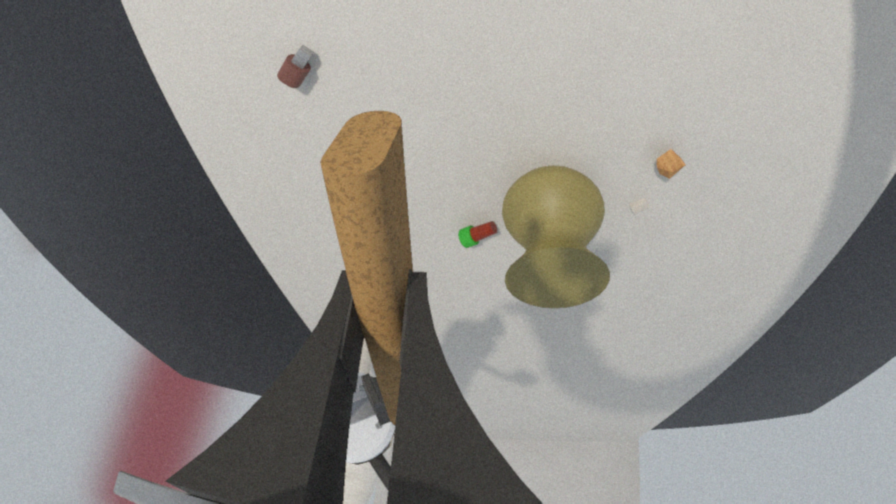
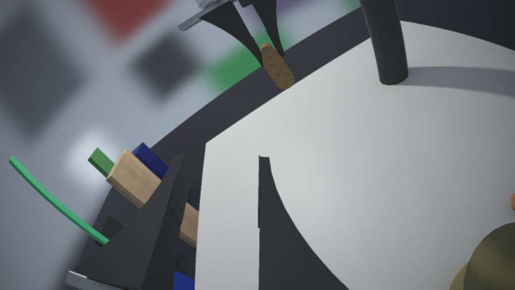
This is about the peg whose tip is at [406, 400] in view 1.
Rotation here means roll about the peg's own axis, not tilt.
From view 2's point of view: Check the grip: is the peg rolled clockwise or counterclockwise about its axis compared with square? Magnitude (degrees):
Counterclockwise, 6 degrees
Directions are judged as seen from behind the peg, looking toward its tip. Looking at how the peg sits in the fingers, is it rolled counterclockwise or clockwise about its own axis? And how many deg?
Clockwise, 6 degrees
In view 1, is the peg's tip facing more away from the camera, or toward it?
Away
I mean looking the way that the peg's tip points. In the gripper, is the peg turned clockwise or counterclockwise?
Clockwise
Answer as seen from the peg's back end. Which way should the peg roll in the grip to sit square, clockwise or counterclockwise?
Counterclockwise
